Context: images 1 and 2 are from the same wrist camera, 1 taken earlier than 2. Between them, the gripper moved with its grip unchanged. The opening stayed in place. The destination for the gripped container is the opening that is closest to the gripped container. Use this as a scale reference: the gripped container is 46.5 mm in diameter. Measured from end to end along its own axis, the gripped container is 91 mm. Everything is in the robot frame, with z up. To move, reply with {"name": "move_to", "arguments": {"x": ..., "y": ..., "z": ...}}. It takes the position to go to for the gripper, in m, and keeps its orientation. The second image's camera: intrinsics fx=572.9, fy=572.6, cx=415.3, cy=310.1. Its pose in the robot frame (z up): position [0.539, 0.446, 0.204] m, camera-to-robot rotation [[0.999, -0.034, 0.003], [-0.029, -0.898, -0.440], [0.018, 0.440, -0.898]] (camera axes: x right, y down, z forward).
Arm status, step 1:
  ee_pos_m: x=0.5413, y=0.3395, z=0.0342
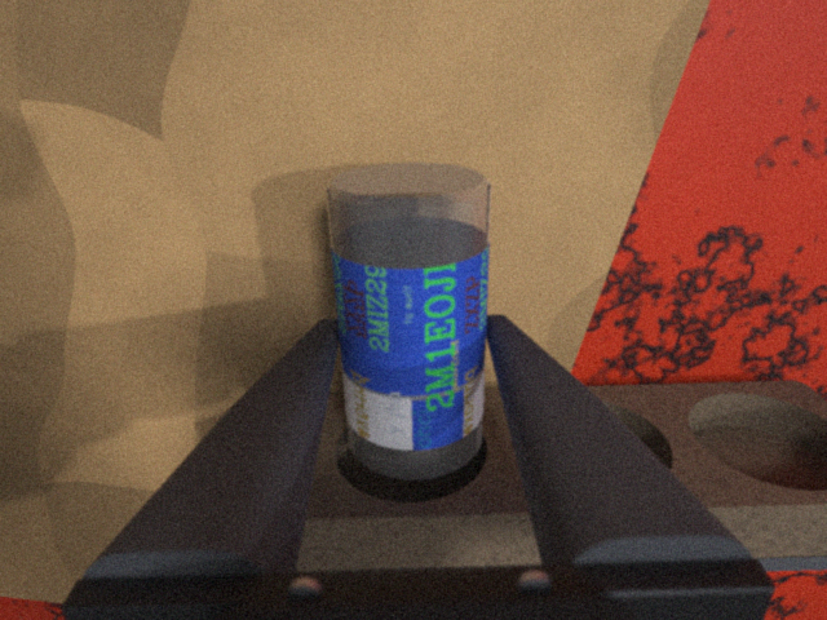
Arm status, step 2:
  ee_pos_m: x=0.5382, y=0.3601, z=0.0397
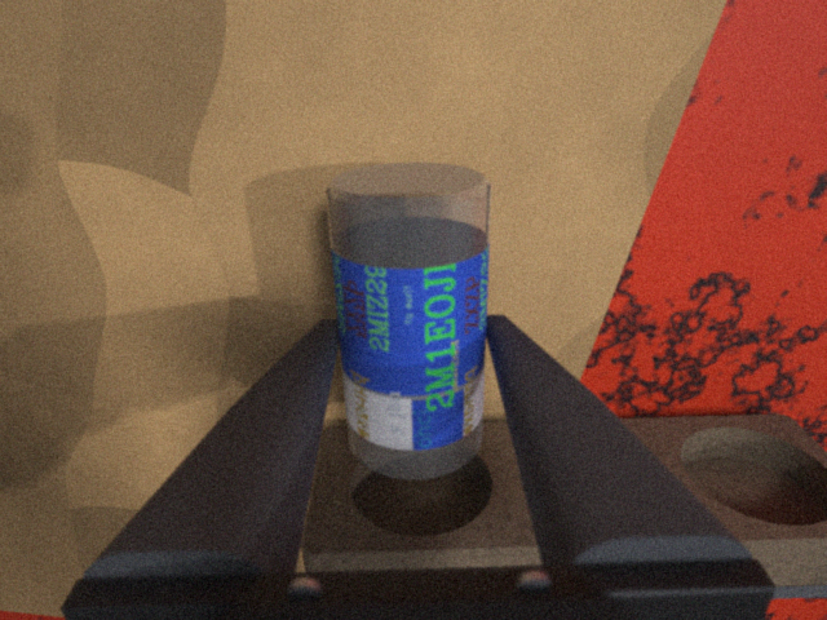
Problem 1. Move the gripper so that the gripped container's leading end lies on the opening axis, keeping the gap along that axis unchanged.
{"name": "move_to", "arguments": {"x": 0.5399, "y": 0.3601, "z": 0.0387}}

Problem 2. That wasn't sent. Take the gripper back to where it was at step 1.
{"name": "move_to", "arguments": {"x": 0.5413, "y": 0.3395, "z": 0.0342}}

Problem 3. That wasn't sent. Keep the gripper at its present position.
{"name": "move_to", "arguments": {"x": 0.5382, "y": 0.3601, "z": 0.0397}}
